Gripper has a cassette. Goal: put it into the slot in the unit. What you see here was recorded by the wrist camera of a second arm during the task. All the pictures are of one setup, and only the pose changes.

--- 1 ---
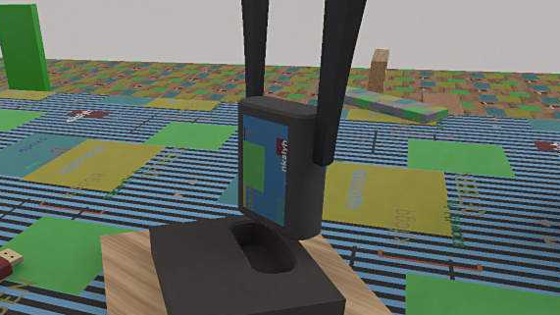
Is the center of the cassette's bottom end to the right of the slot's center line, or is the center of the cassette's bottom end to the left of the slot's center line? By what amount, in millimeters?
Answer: 7 mm right

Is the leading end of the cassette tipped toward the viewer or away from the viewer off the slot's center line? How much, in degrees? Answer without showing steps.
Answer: 3° toward
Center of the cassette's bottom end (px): (277, 221)

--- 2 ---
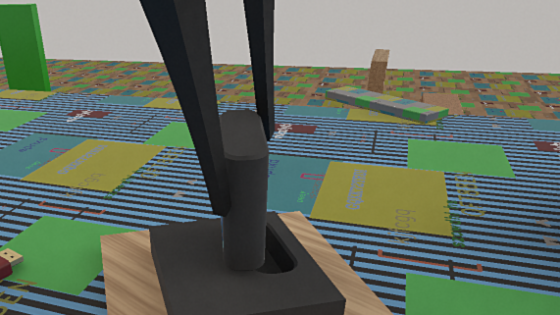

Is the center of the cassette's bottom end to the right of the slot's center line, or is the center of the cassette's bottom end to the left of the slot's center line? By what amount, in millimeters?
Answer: 9 mm left

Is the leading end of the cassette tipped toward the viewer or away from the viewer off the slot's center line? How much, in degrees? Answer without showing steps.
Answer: 6° away
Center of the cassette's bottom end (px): (241, 240)

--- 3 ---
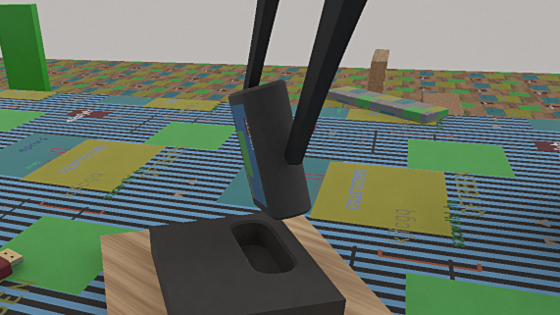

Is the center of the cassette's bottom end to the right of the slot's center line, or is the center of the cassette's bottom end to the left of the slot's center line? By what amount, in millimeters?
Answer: 8 mm right

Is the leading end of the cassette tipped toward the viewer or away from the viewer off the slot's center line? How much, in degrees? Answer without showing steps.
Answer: 12° toward
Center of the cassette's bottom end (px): (280, 207)

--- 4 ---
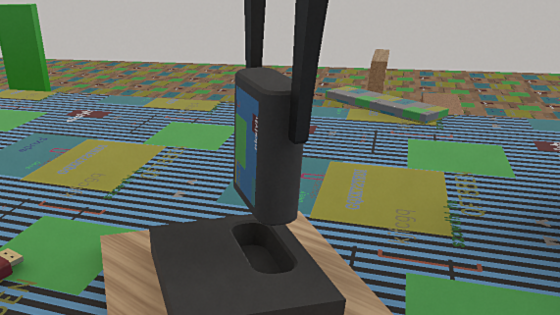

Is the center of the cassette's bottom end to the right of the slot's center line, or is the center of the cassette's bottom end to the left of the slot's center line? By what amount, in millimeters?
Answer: 0 mm

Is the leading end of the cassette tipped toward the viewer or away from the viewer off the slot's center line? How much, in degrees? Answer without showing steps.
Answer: 0°
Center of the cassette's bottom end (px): (263, 202)
